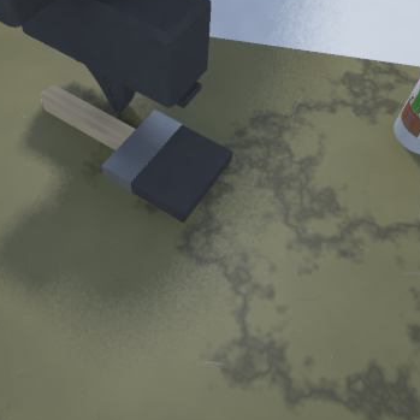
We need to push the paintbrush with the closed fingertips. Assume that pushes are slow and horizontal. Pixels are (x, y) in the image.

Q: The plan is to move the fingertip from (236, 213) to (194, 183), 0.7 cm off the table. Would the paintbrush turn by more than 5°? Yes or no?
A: No
